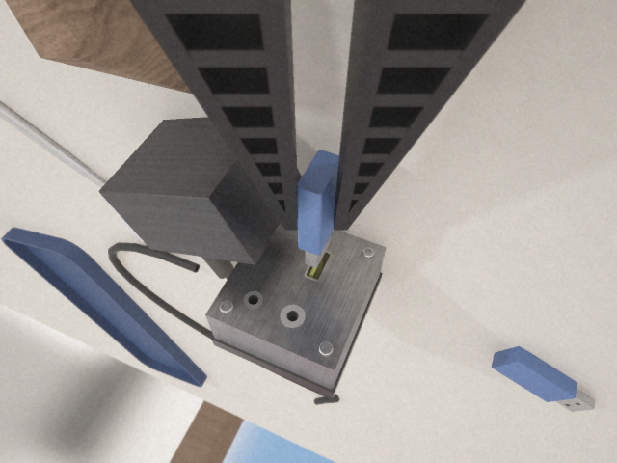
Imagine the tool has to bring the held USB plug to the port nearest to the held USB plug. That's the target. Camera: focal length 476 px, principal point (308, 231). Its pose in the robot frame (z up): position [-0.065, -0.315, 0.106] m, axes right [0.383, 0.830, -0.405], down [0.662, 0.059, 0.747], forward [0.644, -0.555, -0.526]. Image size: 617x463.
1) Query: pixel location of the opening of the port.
(318, 264)
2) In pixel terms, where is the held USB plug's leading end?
(317, 253)
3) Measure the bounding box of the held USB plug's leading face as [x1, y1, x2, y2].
[304, 238, 330, 268]
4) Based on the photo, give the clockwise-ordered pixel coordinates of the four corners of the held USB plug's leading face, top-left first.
(318, 238), (330, 242), (316, 268), (304, 264)
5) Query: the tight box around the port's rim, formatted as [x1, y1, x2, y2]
[305, 249, 330, 279]
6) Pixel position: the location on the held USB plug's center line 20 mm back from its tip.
(318, 219)
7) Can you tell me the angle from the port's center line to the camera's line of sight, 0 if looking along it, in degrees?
31
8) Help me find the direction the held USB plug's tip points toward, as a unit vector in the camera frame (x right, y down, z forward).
[0.00, 0.58, 0.82]
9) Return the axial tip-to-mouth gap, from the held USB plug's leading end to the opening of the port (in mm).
11.3
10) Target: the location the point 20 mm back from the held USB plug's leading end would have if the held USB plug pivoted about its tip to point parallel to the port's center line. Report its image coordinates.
(318, 219)
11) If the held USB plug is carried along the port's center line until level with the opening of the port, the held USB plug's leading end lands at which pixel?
(317, 269)
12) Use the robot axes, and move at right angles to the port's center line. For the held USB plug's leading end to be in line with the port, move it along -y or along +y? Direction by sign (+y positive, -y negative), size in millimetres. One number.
-0.4
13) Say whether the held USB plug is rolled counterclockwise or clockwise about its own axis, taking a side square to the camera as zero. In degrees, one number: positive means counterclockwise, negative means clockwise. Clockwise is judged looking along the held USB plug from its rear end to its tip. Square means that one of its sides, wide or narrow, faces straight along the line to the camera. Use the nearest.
-23
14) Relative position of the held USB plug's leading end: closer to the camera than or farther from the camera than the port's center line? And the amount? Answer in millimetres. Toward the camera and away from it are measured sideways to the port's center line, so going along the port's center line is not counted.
2.2 mm closer
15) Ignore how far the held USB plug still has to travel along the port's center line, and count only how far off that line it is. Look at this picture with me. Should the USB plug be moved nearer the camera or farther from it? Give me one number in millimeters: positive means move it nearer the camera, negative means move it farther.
-2.2 mm
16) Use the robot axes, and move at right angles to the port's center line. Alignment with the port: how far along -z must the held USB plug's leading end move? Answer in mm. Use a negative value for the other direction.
2.2
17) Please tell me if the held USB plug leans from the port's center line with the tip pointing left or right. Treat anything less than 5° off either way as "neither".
neither
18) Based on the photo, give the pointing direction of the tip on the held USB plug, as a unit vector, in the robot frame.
[0.91, -0.42, 0.00]
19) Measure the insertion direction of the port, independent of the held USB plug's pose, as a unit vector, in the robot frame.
[0.91, -0.42, 0.00]
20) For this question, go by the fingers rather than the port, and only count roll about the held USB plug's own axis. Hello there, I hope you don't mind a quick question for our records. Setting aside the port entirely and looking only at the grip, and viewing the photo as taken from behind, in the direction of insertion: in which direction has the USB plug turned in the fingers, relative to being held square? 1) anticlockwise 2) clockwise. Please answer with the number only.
2
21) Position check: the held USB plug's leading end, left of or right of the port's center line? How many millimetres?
0.4 mm left
